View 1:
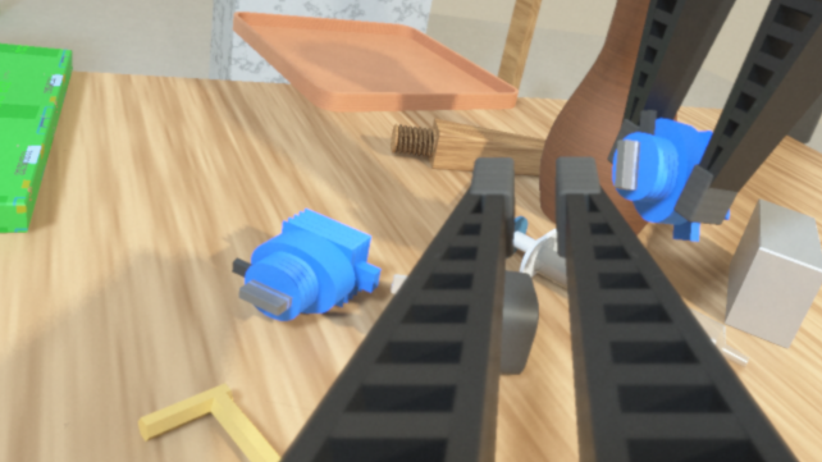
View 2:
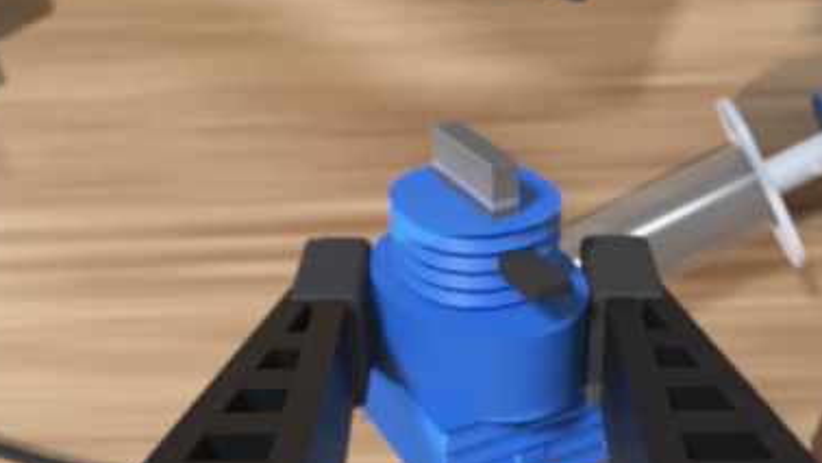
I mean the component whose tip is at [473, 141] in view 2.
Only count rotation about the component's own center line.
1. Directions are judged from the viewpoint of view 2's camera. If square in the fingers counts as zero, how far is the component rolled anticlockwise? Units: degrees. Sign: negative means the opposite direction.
28
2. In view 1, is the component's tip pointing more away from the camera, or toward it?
toward
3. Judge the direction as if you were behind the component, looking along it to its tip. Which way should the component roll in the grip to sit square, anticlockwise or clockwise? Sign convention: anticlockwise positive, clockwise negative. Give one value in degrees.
28
